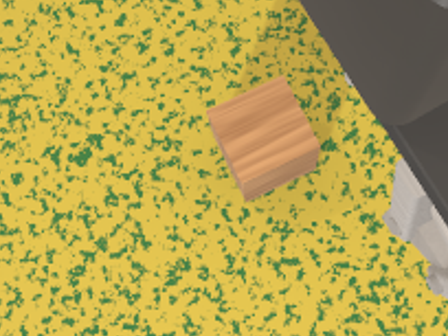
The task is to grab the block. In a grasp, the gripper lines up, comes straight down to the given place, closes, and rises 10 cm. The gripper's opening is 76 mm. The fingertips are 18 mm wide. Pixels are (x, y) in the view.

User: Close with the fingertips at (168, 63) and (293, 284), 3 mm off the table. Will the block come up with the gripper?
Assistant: Yes.
